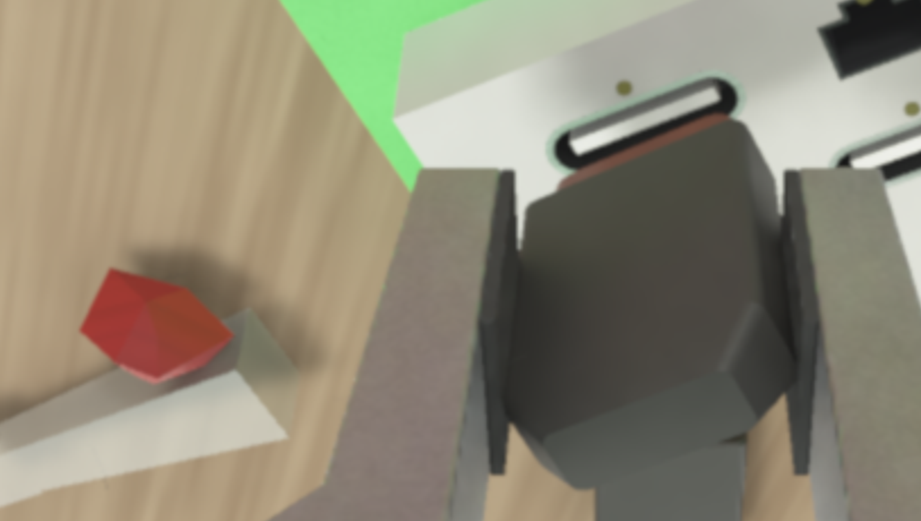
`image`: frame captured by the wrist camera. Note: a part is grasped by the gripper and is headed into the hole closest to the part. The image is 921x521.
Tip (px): (649, 166)
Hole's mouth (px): (644, 124)
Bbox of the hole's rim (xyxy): [553, 76, 738, 171]
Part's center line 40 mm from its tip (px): (649, 391)
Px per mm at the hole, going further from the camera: 6.6
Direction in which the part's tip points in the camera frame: [0.00, -0.52, 0.85]
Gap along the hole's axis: 0.012 m
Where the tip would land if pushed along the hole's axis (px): (644, 107)

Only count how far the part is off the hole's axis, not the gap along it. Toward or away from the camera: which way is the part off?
Toward the camera

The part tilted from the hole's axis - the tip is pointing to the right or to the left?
Right

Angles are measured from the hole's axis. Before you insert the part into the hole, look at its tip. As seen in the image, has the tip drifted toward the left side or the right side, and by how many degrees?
The right side, 2 degrees

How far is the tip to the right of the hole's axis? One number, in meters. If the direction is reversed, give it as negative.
0.000

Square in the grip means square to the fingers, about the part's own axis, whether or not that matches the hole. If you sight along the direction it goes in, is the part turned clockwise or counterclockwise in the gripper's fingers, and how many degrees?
Counterclockwise, 26 degrees

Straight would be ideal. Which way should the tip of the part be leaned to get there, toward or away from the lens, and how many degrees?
Toward the lens, 5°

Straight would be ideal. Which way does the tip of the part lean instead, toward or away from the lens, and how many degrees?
Away from the lens, 5°

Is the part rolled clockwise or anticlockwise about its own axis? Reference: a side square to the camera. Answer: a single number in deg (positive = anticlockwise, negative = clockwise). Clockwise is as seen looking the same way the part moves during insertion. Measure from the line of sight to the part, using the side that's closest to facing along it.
26

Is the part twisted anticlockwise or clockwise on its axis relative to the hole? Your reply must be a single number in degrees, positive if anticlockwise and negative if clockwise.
2

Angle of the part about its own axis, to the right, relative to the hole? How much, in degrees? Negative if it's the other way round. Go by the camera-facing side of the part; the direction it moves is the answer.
-2
